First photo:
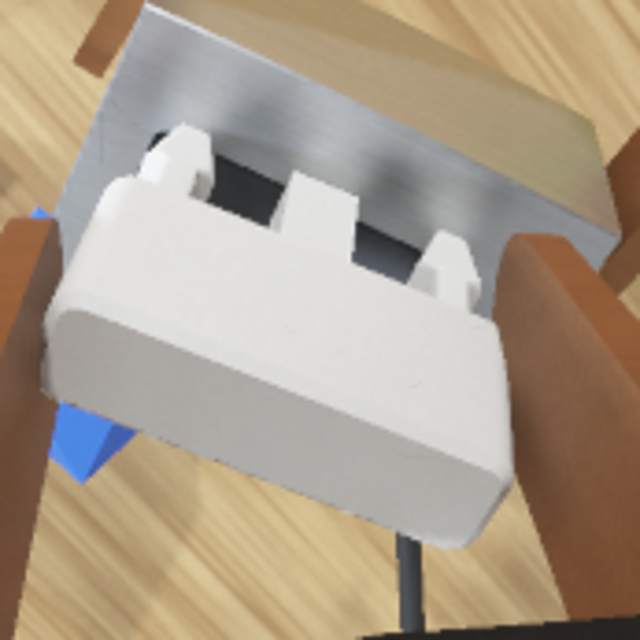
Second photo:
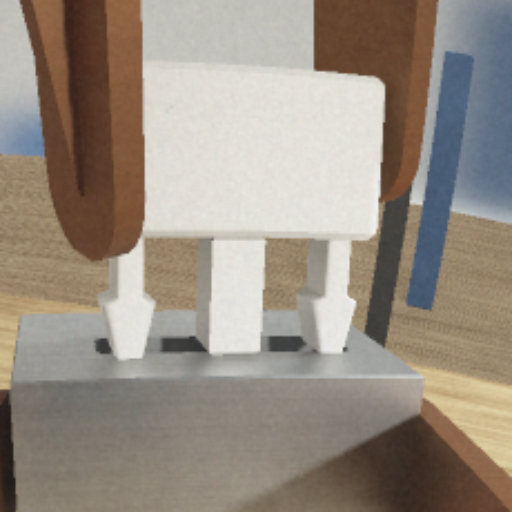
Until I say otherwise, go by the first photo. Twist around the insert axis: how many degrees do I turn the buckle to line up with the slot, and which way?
3.4°, clockwise
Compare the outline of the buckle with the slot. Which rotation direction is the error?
Counterclockwise
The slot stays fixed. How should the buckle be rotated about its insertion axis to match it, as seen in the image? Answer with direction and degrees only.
clockwise 3.4 degrees
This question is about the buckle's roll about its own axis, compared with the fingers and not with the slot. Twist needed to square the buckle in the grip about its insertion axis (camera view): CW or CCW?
CCW
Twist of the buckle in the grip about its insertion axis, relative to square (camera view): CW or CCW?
CW
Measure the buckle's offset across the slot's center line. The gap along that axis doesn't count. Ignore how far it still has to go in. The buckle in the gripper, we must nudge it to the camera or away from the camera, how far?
Away from the camera, 3 mm.
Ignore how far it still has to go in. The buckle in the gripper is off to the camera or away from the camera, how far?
To the camera, 3 mm.
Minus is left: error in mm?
1 mm
